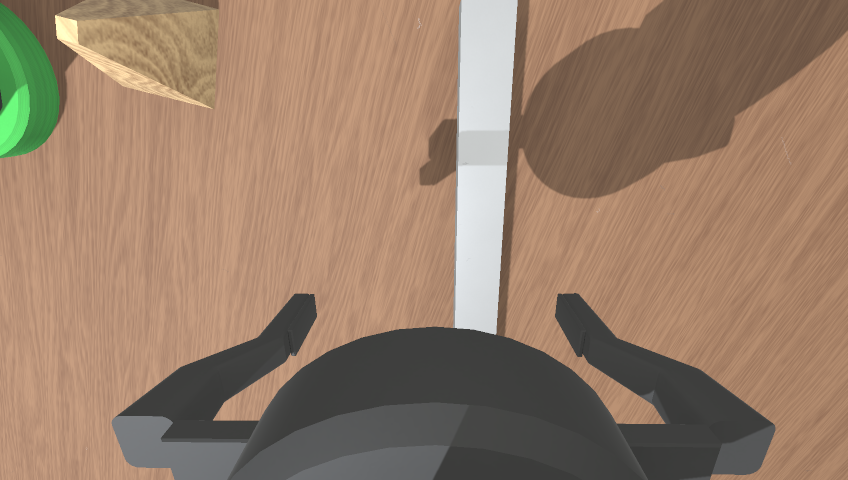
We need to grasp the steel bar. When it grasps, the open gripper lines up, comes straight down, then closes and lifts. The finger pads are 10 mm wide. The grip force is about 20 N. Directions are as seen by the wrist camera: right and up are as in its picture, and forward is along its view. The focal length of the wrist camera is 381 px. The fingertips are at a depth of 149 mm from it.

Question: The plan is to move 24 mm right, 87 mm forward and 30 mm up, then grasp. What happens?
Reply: It's held firmly, and lifts cleanly.

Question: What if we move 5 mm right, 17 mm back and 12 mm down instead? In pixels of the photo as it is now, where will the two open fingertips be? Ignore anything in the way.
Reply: [315, 347] and [585, 348]

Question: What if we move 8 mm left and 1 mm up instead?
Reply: [297, 302] and [536, 302]

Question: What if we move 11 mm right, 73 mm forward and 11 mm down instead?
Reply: [369, 302] and [531, 302]

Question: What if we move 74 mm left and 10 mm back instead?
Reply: [108, 309] and [361, 309]
